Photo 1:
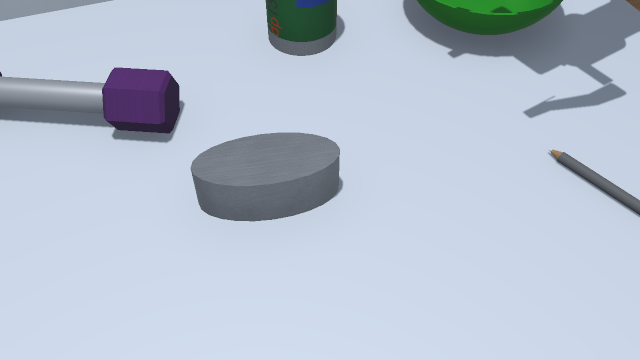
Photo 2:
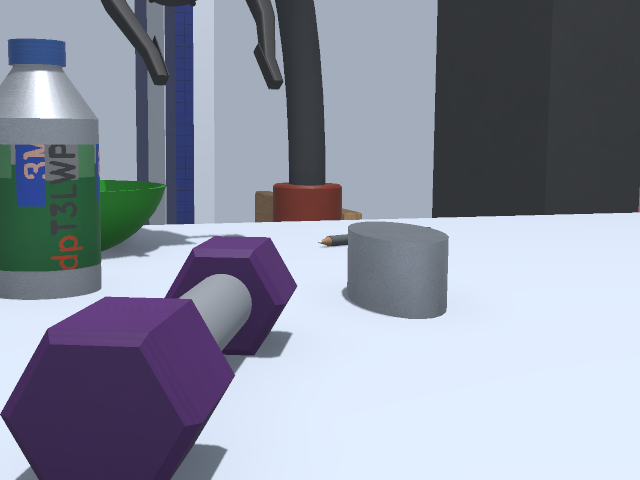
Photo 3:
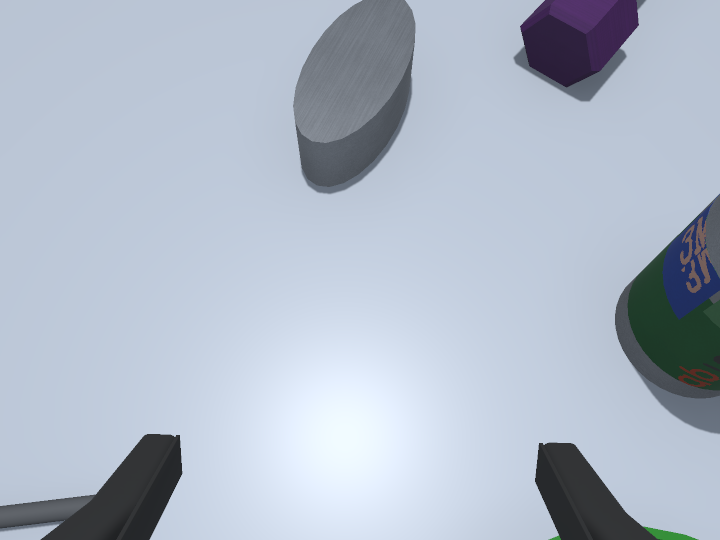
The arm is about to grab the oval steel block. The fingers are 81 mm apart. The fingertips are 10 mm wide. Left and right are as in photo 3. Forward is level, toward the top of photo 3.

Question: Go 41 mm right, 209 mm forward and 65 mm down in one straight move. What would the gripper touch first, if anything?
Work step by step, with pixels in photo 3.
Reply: Path of the gripper's tip: [358, 458] to [447, 15]
Height above the table: 123 mm to 58 mm
Nothing is in the way.
Answer: Nothing
